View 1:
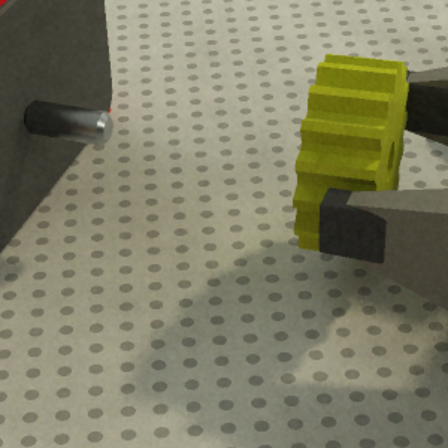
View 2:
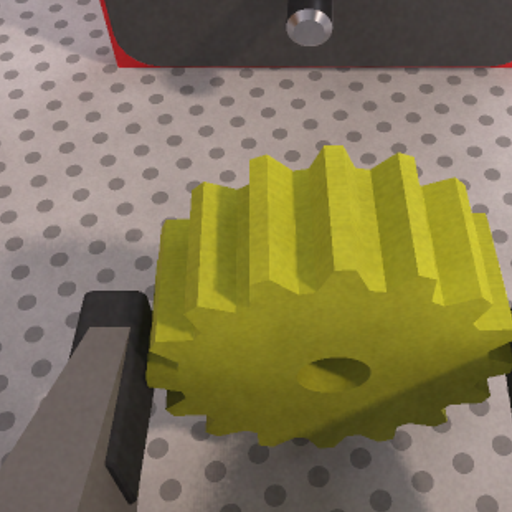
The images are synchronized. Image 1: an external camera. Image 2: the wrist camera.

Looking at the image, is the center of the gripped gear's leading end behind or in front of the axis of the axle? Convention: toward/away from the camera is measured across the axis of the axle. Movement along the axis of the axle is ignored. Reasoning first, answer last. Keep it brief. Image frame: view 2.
View 2: leading end at [325, 260], axle at [309, 32]
View 1: leading end at [315, 152], axle at [108, 129]
Let g be the gap along the axis, d the offset away from view 2's camera, and s the offset to the right in view 2
s ≈ 4.0 mm
In view 2 it looks 39.5 mm out along the axis: 0.61 g + 0.79 d - 0.01 s = 39.5
In view 1 it looks 62.4 mm out along the axis: 0.92 g + 0.21 d + 0.32 s = 62.4
Solving: g = 66.8 mm, d = -1.5 mm
So: In front
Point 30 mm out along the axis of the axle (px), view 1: [197, 144]
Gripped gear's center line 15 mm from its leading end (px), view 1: [365, 158]
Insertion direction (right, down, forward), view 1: [-0.93, -0.19, 0.32]
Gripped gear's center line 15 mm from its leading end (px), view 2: [330, 333]
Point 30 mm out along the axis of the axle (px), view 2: [306, 122]
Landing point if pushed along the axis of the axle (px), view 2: [326, 28]
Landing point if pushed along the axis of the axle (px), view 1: [113, 119]

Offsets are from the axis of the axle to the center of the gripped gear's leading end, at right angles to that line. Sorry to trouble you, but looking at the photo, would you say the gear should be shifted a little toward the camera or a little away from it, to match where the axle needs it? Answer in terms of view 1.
toward

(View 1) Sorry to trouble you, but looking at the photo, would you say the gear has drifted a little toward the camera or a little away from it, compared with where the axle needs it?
away
